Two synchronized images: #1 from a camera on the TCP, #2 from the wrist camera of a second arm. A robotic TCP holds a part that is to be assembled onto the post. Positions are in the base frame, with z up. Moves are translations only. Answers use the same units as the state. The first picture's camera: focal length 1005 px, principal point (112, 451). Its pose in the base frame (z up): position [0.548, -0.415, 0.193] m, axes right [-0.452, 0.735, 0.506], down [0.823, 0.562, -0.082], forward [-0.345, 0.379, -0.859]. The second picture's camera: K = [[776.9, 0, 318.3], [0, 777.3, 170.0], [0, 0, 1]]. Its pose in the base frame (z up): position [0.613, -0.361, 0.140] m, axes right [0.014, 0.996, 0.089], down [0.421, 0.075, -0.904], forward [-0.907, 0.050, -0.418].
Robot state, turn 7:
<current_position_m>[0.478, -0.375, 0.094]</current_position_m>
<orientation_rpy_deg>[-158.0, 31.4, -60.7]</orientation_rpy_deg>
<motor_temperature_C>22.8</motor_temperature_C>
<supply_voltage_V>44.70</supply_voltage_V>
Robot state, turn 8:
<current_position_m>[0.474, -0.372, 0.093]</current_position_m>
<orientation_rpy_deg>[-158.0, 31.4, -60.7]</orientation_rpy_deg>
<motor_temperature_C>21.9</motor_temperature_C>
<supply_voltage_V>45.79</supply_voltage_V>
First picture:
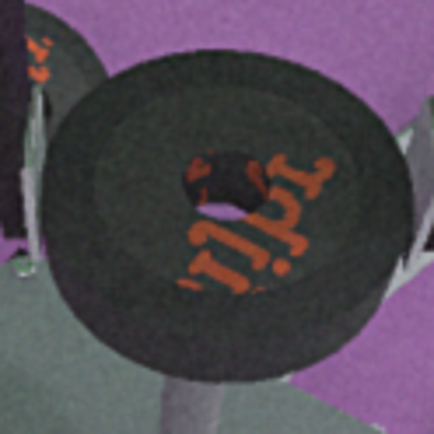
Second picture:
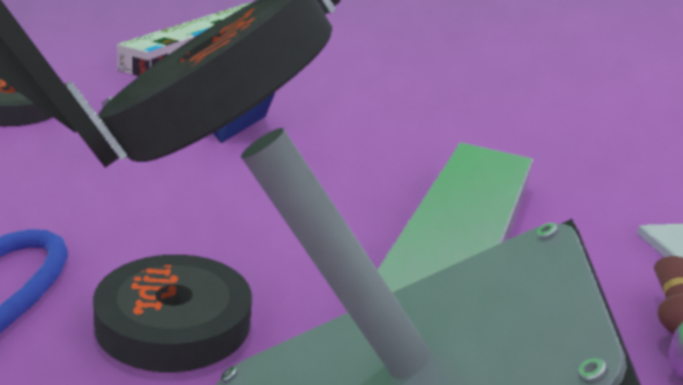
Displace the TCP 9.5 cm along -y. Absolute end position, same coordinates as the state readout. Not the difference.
[0.474, -0.467, 0.093]
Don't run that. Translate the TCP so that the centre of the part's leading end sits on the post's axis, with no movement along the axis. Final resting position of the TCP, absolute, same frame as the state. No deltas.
[0.477, -0.372, 0.093]
